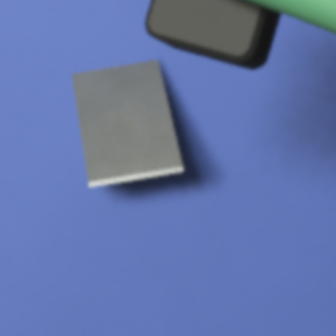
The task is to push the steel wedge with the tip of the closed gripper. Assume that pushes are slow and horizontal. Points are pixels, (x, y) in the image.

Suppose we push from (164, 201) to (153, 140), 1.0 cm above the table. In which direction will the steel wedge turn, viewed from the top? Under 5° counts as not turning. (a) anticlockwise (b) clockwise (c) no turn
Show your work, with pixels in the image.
In the image, it goes mostly up.
The center of mass is at (126, 134).
The push's line passes right of the center of mass.
Pushing up, right of the center of mass, turns it counterclockwise.
Answer: a
